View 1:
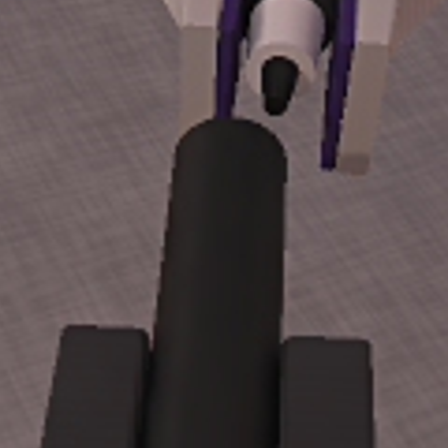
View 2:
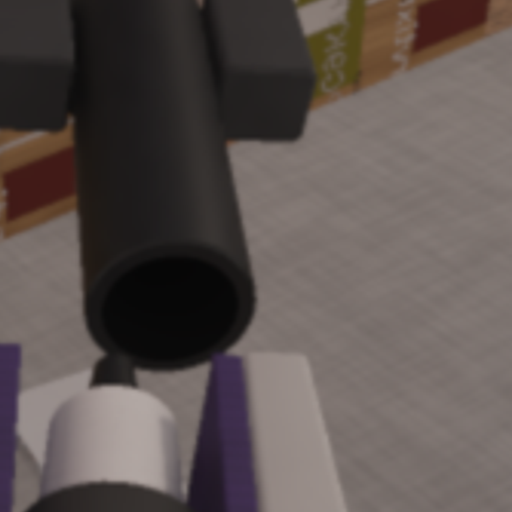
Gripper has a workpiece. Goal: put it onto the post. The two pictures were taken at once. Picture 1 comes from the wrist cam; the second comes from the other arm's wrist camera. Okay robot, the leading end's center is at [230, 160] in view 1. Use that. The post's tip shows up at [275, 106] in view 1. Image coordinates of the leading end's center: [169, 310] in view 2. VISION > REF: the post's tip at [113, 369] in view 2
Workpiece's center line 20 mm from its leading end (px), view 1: [222, 269]
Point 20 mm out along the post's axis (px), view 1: [260, 206]
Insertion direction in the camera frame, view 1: [0.12, -0.77, 0.63]
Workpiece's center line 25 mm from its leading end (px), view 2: [149, 150]
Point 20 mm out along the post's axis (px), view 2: [117, 223]
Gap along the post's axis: 10.0 mm
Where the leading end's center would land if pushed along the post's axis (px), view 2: [171, 388]
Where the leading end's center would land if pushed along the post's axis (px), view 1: [239, 112]
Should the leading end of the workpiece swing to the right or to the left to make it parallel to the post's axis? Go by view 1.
Right
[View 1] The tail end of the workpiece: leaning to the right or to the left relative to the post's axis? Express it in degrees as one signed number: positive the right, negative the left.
+3.9
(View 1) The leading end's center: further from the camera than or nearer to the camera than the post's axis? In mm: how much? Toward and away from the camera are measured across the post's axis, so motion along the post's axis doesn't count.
Further, 2.0 mm
